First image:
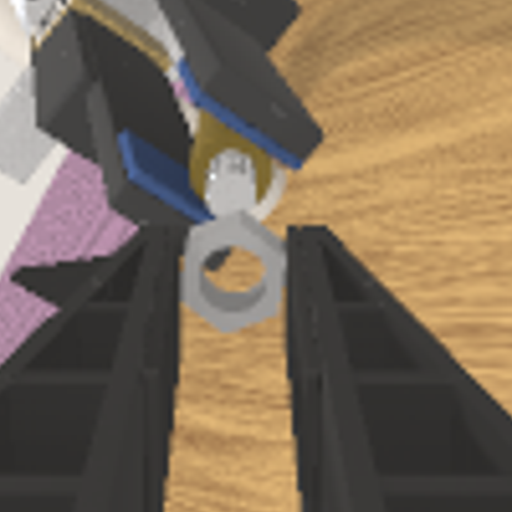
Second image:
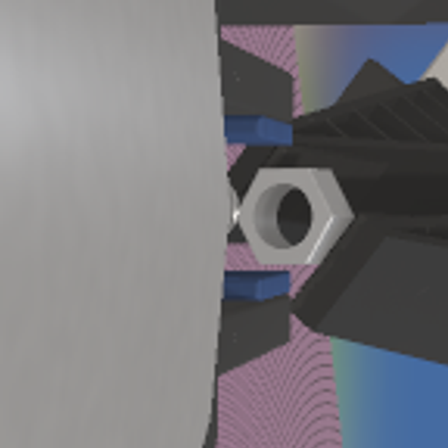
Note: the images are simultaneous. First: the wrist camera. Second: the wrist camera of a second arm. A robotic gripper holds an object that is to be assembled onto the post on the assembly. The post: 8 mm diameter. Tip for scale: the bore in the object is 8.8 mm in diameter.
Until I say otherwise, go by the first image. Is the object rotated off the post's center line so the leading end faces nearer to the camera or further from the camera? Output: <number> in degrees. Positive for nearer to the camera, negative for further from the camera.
0
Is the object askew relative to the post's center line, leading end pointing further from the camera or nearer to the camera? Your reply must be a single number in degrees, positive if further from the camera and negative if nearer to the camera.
0
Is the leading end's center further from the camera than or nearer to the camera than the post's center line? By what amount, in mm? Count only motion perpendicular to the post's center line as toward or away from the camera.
1.8 mm further
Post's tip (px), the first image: [230, 197]
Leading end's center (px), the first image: [234, 260]
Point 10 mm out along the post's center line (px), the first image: [230, 217]
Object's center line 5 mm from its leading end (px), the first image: [233, 274]
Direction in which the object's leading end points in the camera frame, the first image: [0.02, -0.14, 0.99]
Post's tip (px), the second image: [210, 207]
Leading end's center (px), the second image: [282, 216]
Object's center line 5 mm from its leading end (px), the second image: [299, 216]
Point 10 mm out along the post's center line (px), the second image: [249, 208]
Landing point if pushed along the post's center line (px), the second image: [198, 216]
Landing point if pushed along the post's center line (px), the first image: [234, 208]
